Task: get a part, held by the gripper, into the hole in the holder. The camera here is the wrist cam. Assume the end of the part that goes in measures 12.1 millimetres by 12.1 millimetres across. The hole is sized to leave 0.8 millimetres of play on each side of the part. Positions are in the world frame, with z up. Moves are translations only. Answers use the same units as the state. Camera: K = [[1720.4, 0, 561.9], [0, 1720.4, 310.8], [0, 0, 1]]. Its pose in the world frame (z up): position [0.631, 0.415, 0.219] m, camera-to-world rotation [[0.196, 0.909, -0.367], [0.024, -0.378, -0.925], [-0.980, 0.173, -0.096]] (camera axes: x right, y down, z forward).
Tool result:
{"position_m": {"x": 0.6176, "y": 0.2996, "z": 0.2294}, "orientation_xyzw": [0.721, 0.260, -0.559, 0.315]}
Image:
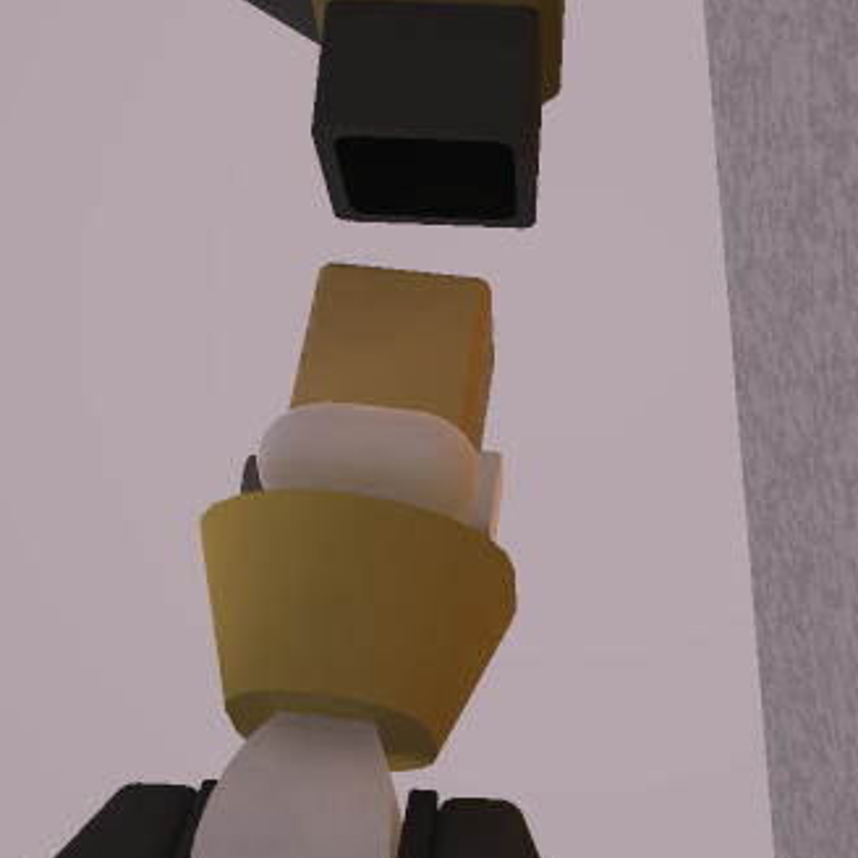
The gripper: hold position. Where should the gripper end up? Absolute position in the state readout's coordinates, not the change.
{"x": 0.6176, "y": 0.2996, "z": 0.2294}
